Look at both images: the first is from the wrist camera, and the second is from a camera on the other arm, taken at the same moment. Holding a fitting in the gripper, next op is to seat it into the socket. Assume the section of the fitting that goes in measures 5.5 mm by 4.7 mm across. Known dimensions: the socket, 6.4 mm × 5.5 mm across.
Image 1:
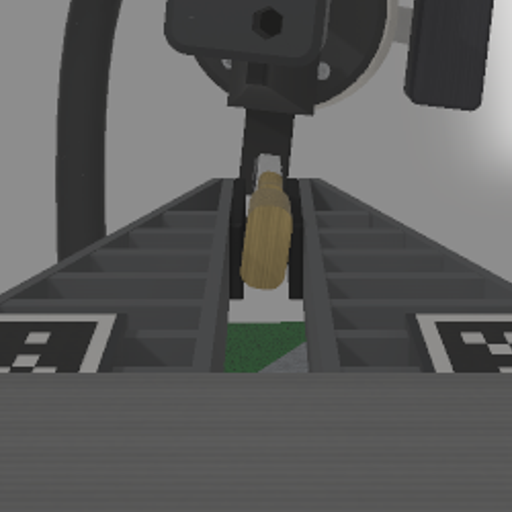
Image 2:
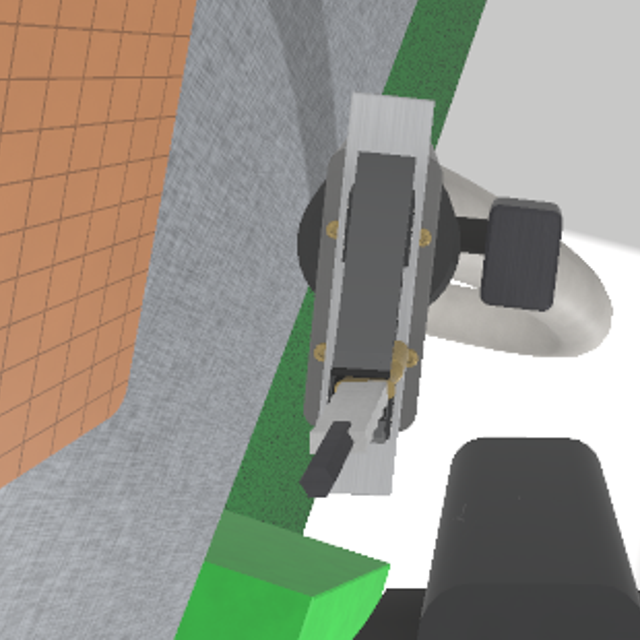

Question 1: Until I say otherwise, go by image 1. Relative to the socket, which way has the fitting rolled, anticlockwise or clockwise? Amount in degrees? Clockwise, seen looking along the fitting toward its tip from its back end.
clockwise, 1.9°
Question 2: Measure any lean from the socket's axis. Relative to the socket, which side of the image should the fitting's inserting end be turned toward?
Right
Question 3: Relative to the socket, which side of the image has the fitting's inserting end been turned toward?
Left
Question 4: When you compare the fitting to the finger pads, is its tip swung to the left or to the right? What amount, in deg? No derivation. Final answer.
0.0°
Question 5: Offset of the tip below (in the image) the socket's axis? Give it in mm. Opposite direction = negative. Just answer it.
28.1
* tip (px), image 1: x=266, y=167
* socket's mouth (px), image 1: x=267, y=23
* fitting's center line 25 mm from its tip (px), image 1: x=266, y=193
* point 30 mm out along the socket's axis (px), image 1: x=251, y=25
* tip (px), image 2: x=317, y=482
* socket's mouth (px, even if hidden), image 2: x=505, y=508
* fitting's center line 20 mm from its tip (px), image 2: x=346, y=426
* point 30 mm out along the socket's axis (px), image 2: x=506, y=438
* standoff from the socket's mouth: 1.5 mm
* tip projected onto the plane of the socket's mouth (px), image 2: x=314, y=486
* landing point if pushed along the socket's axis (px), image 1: x=267, y=165
